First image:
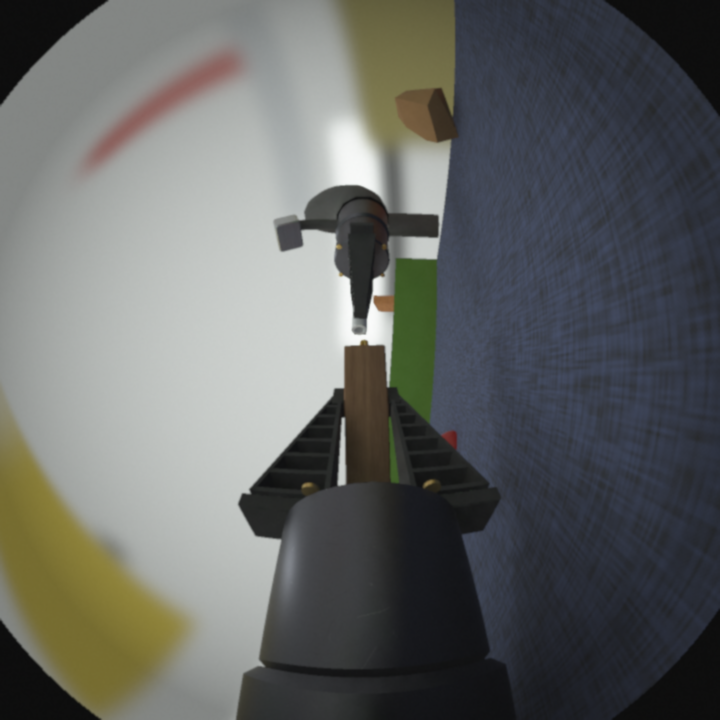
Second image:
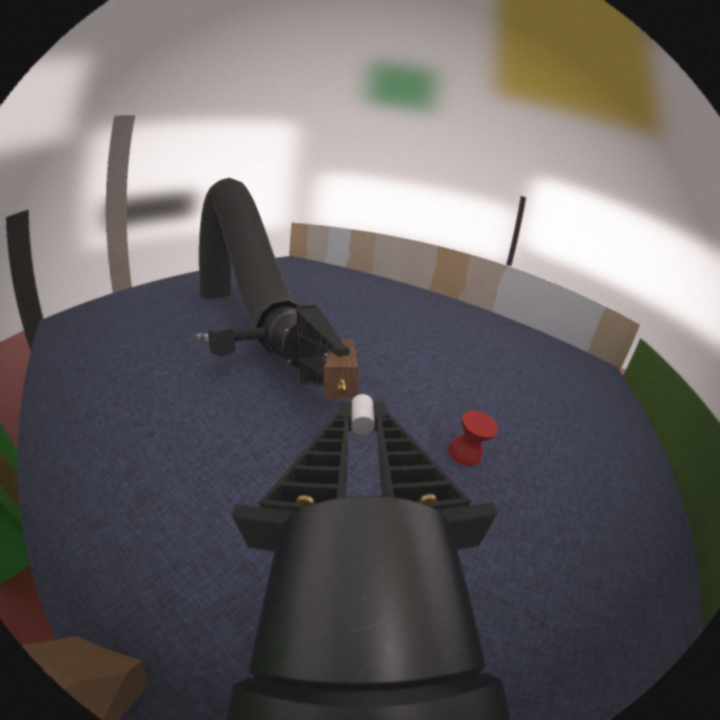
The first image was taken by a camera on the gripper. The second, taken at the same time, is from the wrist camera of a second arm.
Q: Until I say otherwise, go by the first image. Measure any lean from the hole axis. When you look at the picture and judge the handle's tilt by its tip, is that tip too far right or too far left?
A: The tip is too far left.
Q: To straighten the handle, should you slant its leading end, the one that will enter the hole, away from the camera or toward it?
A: toward
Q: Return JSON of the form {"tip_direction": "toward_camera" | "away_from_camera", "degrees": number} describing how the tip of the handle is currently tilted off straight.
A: {"tip_direction": "away_from_camera", "degrees": 2}
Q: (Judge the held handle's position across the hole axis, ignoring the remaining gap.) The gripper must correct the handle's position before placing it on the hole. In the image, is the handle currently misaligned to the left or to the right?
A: To the right
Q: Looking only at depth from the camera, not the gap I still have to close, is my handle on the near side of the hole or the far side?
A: It's on the near side.
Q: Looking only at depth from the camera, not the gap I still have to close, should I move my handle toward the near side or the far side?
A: Toward the far side.
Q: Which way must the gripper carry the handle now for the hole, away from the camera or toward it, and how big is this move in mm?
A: Away from the camera, 14.1 mm.
